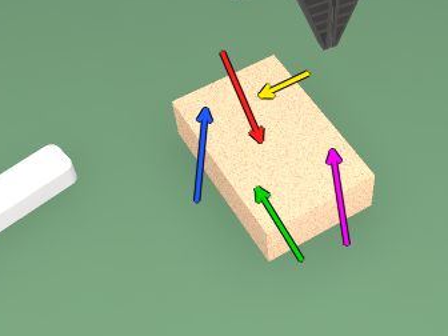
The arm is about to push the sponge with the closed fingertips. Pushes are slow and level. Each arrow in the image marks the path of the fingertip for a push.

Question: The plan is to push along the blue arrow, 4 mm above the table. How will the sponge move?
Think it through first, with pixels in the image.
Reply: The push goes from (196, 200) to (205, 109).
In the image, it goes mostly up.
The center of mass is at (271, 153). Projected to the push's height, it's at (272, 164).
The push's line passes left of the center of mass.
Pushing up, left of the center of mass, turns it clockwise.
Answer: It slides, and turns clockwise by about 25° (seen from above).
